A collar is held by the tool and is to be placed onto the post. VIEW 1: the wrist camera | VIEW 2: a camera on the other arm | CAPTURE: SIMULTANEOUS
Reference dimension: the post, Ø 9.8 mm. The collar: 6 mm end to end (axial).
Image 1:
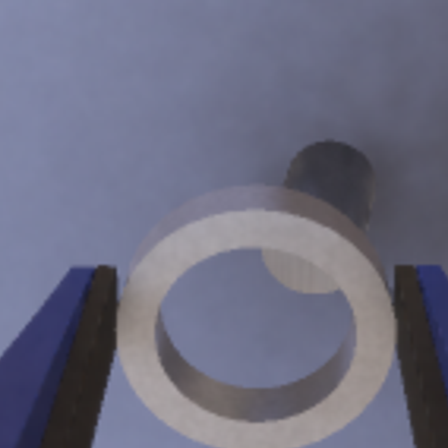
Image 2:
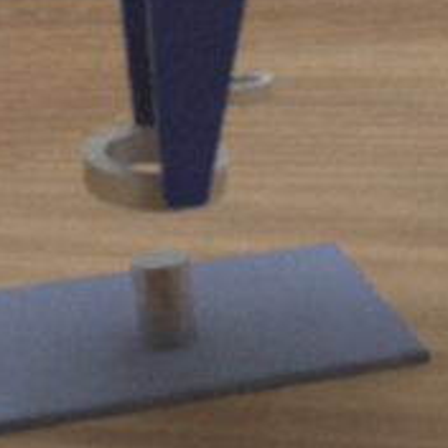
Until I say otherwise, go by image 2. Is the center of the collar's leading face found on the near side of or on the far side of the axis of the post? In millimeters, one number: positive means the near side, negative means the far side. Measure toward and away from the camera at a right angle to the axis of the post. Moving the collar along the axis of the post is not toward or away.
-3.2

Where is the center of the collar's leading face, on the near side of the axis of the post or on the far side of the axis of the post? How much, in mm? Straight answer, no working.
Far side, 3.2 mm

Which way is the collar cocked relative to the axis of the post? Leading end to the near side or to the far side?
Far side

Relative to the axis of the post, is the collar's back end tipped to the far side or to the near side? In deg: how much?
Near side, 9°

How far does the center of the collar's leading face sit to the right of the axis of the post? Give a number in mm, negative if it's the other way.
1.0

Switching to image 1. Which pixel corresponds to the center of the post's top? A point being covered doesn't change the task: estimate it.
(310, 252)

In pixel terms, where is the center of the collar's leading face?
(256, 306)

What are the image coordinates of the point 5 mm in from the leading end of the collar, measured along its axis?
(255, 333)

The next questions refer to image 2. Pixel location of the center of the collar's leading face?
(155, 184)

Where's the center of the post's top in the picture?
(159, 258)

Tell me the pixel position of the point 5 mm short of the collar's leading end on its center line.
(156, 157)

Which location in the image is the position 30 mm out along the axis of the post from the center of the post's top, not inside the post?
(136, 85)

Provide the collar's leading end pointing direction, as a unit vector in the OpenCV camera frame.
[-0.12, 0.87, 0.48]

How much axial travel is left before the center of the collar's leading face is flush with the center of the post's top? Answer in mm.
12.3 mm

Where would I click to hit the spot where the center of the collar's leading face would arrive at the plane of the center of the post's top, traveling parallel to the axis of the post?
(164, 252)

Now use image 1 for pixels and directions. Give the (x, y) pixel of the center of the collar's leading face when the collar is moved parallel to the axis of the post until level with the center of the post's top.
(280, 238)

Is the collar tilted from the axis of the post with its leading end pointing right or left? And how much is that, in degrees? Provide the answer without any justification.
Left, 8°

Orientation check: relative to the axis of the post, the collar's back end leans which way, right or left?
Right
